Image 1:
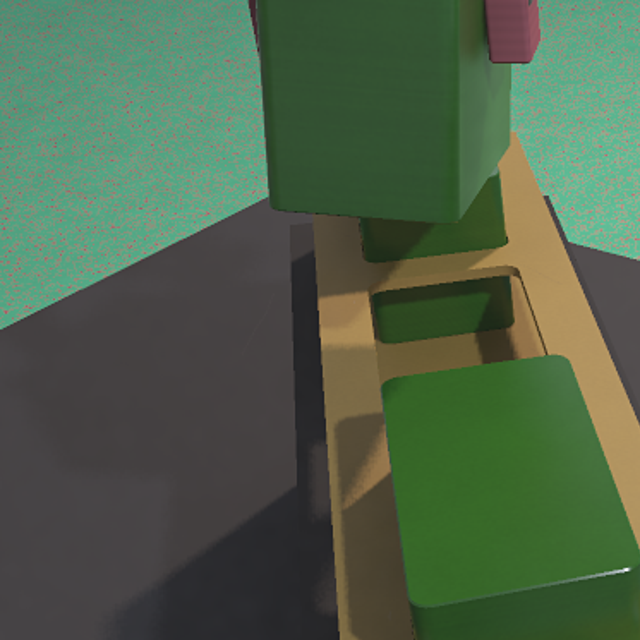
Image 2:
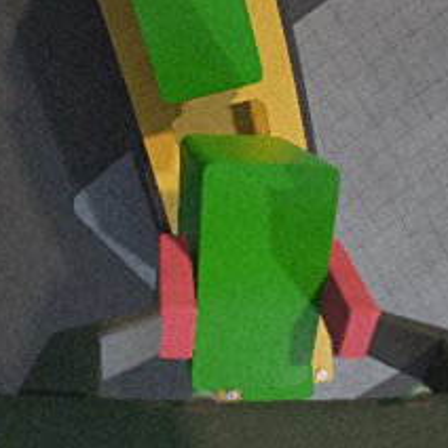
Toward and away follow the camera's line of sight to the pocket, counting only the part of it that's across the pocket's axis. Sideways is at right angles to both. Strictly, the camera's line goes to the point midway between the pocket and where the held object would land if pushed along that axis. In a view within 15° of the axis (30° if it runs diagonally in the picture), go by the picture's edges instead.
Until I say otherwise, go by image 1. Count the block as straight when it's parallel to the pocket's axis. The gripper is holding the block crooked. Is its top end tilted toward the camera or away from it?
away
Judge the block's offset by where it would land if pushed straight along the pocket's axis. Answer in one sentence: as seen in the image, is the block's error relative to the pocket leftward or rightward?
Its error is leftward.
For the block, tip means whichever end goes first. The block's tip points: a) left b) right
a
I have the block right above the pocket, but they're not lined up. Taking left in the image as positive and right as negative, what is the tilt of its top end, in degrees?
-7°
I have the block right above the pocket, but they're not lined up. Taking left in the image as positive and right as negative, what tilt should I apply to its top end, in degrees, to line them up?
7°
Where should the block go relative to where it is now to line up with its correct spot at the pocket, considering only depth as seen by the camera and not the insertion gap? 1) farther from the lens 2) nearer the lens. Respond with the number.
2
